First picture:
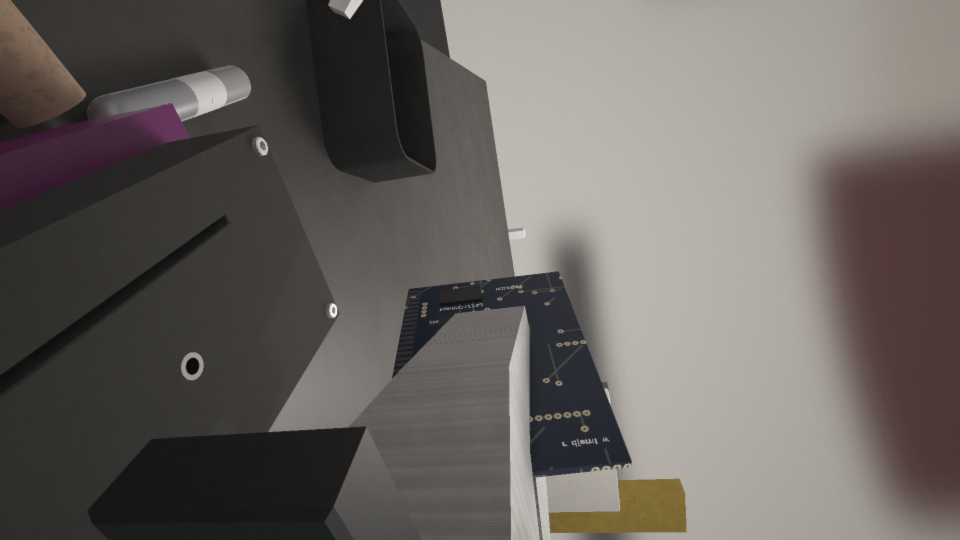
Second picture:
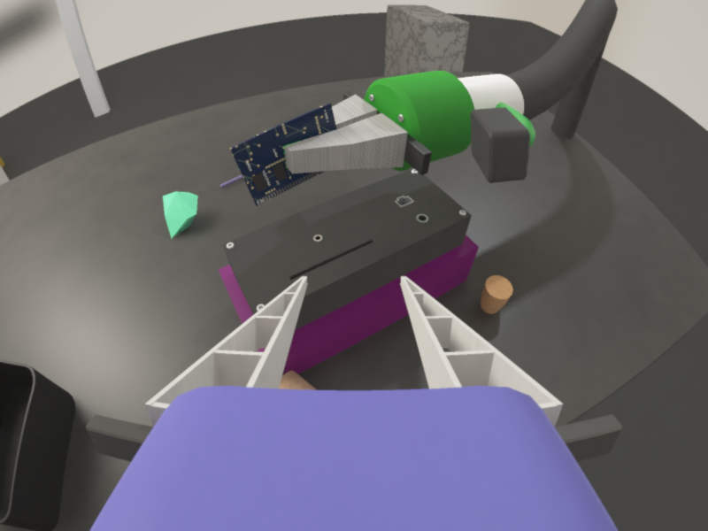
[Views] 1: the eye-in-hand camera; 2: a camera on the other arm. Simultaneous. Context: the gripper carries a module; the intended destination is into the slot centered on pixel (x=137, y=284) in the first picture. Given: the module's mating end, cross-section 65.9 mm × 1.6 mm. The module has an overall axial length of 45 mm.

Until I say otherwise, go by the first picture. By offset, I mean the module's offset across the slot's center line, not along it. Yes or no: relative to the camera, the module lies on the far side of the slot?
Yes

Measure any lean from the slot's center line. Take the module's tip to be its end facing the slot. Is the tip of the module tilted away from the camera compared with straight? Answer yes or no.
no

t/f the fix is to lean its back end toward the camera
true

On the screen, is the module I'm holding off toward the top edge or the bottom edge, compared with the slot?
bottom
